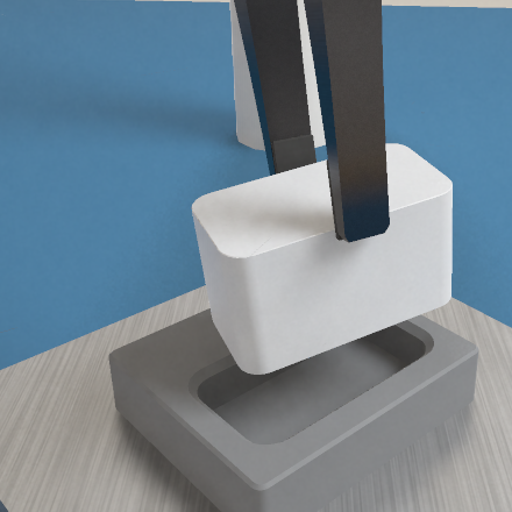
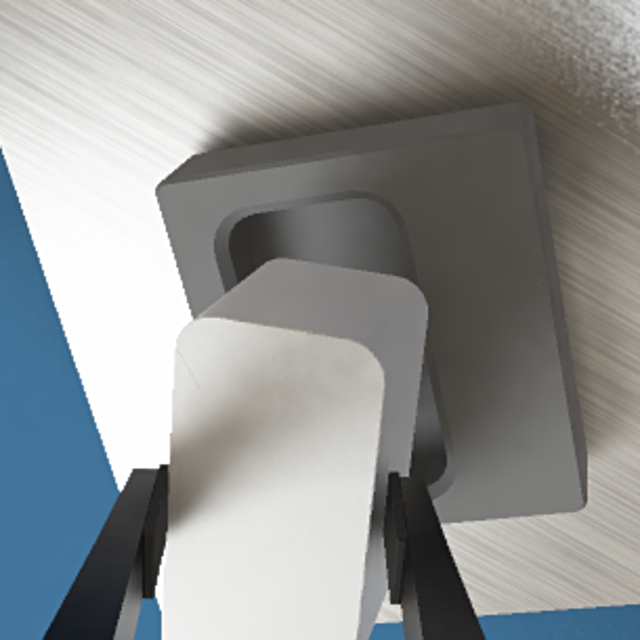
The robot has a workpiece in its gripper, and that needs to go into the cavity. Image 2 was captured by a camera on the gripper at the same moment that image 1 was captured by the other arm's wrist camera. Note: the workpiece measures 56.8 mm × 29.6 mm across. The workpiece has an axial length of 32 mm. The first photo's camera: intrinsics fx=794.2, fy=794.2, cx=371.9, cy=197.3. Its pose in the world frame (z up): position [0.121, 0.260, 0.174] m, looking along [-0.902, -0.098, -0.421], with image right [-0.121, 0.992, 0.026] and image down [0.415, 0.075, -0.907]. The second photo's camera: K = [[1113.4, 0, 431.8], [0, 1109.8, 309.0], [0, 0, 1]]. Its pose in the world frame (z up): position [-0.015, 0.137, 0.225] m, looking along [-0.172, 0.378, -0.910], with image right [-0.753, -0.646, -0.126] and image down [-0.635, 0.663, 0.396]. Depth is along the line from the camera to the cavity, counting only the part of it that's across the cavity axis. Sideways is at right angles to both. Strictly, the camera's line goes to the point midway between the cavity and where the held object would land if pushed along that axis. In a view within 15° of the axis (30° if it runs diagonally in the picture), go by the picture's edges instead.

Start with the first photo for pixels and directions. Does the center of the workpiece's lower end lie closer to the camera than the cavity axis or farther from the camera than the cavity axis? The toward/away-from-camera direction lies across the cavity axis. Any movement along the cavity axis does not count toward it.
farther

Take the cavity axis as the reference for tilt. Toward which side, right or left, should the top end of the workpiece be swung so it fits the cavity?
right

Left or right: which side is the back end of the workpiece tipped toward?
Left

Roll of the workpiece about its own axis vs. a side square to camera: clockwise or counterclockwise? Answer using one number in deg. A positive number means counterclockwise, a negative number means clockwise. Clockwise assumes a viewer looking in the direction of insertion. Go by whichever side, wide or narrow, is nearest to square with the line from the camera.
+22.5

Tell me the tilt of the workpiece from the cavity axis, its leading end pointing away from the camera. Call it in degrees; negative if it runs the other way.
+5.7

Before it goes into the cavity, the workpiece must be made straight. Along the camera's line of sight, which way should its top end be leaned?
Away from the camera

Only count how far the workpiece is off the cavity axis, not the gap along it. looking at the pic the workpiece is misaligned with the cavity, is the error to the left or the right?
to the right

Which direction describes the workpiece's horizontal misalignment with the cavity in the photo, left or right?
Right

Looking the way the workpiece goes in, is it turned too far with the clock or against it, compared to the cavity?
With it

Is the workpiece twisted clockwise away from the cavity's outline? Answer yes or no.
Yes

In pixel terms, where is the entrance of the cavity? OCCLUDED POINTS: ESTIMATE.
(316, 361)

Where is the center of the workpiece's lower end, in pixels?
(333, 304)

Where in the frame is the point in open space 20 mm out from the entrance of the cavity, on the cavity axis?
(316, 294)

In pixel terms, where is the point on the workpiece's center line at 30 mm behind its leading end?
(324, 202)

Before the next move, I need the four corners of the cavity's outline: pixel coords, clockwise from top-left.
(186, 382), (357, 296), (436, 342), (263, 446)

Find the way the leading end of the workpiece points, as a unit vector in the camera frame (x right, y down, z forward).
[0.04, 0.86, 0.51]

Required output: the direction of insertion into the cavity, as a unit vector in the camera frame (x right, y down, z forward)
[-0.03, 0.91, 0.42]

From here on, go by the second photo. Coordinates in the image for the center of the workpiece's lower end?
(326, 428)

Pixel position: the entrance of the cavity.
(338, 361)

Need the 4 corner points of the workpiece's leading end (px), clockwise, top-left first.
(253, 252), (432, 281), (394, 591), (232, 558)

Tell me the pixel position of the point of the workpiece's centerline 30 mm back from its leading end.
(272, 508)

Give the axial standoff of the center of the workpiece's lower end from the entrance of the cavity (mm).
14.7 mm

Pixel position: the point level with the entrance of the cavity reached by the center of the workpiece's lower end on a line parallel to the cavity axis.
(344, 387)

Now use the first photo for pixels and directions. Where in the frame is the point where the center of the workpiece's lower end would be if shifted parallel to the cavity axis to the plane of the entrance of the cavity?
(332, 353)

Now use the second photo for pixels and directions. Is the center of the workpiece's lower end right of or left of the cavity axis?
right

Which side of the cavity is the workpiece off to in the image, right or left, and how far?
Right, 2.8 mm

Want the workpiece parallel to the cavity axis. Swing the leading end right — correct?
no

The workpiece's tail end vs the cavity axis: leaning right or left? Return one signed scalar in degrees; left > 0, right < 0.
+5.1
